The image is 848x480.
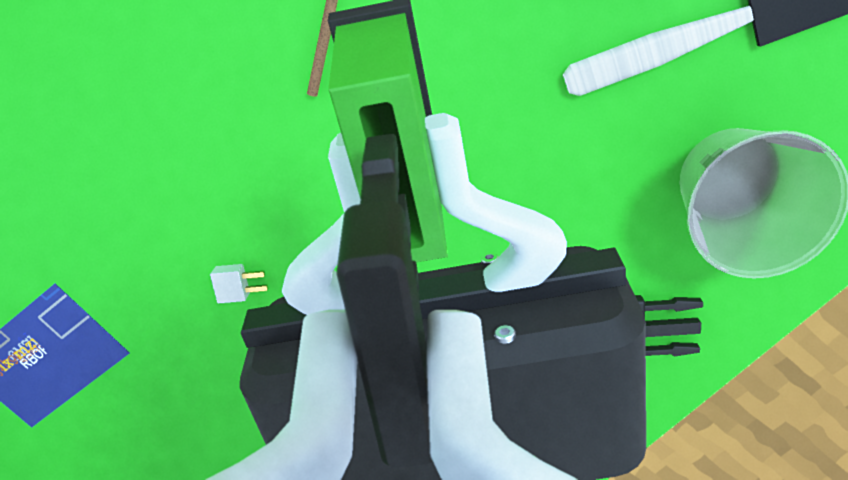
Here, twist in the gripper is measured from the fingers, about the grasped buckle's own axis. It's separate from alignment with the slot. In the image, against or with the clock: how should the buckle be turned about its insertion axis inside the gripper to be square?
with the clock
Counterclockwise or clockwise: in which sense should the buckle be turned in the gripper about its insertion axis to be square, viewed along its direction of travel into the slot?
Clockwise
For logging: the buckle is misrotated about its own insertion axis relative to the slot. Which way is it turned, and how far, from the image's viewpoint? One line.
clockwise 3 degrees
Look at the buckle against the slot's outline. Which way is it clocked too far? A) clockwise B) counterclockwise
A
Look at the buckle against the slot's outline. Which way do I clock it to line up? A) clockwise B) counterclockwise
B
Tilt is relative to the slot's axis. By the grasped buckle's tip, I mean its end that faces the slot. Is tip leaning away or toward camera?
away
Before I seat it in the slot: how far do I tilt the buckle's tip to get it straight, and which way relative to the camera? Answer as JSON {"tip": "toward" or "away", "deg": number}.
{"tip": "toward", "deg": 6}
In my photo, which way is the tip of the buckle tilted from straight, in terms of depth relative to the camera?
Away from the camera
